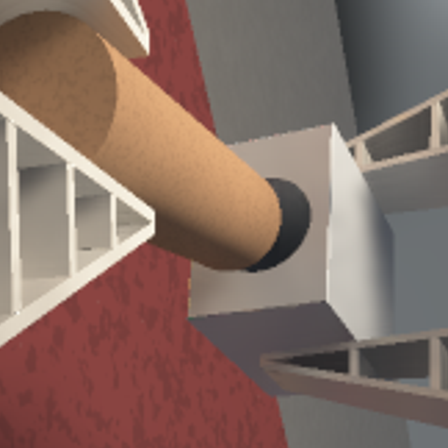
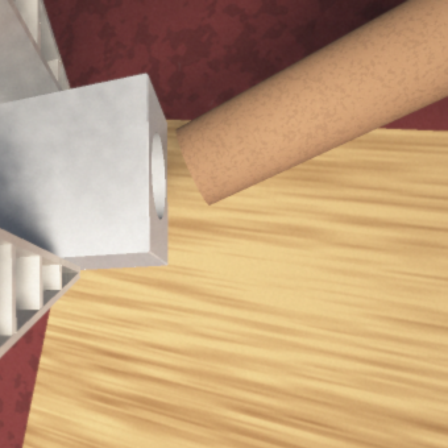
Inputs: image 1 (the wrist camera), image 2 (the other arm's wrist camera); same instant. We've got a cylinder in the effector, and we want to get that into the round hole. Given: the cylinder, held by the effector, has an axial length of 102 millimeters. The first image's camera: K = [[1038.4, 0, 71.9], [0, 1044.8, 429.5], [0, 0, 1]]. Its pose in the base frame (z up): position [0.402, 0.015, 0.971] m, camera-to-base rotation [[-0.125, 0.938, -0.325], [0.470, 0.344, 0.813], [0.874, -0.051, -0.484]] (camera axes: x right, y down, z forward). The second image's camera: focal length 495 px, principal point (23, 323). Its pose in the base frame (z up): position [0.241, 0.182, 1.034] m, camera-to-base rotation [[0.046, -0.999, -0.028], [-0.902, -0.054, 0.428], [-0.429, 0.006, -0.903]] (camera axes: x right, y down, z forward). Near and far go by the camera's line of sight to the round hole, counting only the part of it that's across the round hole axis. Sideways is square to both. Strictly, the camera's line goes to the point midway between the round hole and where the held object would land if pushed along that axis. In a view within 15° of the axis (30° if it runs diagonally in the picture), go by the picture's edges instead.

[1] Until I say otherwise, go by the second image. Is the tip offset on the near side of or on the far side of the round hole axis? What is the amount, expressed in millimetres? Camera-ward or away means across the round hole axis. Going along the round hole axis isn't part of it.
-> Far side, 4.5 mm
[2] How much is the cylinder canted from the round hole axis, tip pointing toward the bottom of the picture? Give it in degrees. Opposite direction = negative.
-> 21
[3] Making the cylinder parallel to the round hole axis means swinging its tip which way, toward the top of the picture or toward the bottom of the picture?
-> Up
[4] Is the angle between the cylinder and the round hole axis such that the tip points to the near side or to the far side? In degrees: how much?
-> Far side, 2 degrees
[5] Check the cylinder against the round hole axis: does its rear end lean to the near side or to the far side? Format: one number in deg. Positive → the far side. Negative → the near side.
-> -2
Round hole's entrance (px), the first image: (261, 224)
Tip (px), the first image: (229, 220)
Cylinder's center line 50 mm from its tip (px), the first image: (159, 177)
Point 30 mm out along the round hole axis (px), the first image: (208, 157)
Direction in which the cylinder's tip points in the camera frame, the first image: [0.38, -0.04, 0.92]
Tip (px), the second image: (193, 167)
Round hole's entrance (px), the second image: (158, 176)
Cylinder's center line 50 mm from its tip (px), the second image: (415, 55)
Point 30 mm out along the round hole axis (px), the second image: (284, 160)
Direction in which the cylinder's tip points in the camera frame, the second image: [-0.80, 0.33, 0.50]
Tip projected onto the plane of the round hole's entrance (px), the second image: (161, 171)
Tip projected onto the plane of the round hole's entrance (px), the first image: (243, 237)
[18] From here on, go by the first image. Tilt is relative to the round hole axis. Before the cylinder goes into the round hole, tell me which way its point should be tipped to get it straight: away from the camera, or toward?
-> Toward
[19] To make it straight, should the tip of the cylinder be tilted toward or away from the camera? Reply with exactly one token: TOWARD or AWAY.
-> TOWARD
